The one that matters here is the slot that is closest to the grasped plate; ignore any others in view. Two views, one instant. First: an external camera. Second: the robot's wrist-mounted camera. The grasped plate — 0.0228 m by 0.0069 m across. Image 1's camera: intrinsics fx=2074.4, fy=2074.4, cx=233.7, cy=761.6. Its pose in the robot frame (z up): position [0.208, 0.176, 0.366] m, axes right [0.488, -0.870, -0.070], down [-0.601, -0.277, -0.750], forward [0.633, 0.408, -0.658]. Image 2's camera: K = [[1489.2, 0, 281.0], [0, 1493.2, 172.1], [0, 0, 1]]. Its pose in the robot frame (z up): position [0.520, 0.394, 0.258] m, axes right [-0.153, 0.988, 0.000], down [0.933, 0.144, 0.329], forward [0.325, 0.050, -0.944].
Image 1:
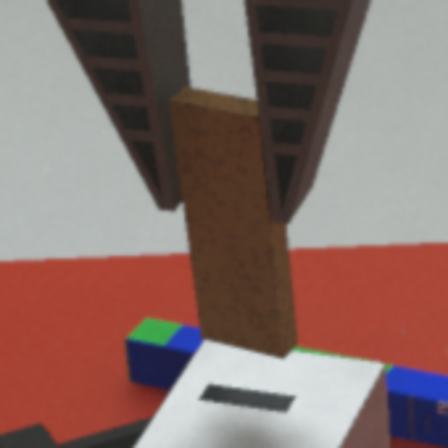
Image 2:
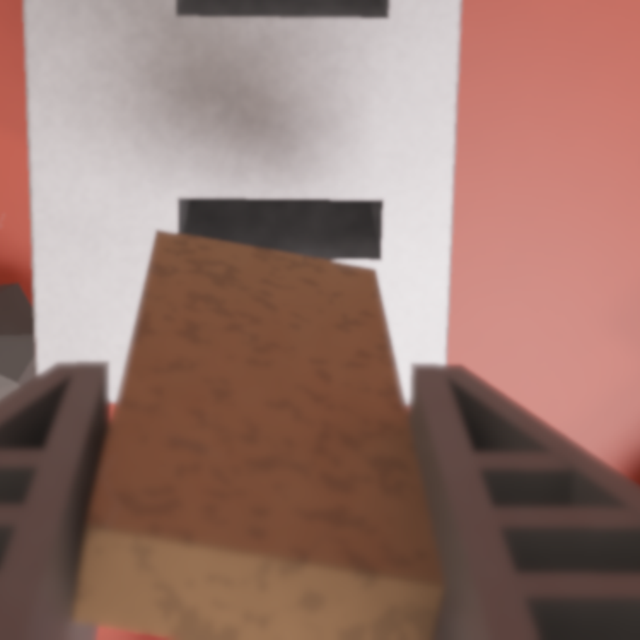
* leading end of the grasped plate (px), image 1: x=249, y=342
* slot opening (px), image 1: x=247, y=398
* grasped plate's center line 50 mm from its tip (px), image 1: x=226, y=149
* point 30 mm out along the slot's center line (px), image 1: x=235, y=291
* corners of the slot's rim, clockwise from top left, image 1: x=208, y=383, x=296, y=395, x=286, y=413, x=197, y=400
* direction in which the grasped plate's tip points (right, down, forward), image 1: [0.11, 0.70, 0.70]
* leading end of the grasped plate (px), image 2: x=260, y=279
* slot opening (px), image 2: x=280, y=229
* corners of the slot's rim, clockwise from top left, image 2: x=177, y=197, x=383, y=199, x=382, y=260, x=177, y=258
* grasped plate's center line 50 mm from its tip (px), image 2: x=258, y=516
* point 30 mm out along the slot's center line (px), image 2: x=280, y=324
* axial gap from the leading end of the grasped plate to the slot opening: 16.0 mm
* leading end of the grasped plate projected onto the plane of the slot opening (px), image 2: x=262, y=232
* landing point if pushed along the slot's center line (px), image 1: x=255, y=398

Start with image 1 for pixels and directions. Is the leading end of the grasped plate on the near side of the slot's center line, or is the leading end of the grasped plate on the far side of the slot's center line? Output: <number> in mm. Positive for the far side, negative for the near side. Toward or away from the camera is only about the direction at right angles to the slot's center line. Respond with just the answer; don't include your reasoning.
-0.4

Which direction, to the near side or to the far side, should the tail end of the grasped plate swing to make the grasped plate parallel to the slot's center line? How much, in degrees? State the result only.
0°

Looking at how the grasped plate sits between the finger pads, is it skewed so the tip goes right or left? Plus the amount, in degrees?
0°

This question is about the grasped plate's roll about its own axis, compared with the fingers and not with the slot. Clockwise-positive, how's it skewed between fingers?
+10°

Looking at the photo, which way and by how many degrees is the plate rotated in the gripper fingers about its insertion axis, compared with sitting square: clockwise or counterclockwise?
clockwise, 10°

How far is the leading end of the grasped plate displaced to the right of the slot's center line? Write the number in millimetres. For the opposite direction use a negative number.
2.0

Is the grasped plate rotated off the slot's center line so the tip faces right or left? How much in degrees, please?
right, 1°

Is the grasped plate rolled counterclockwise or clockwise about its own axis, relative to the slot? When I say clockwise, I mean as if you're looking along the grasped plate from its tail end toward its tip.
clockwise

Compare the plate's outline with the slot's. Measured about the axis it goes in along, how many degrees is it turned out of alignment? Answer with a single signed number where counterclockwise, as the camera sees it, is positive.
-10 degrees

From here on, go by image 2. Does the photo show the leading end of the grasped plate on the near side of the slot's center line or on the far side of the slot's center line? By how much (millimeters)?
far side, 0.5 mm
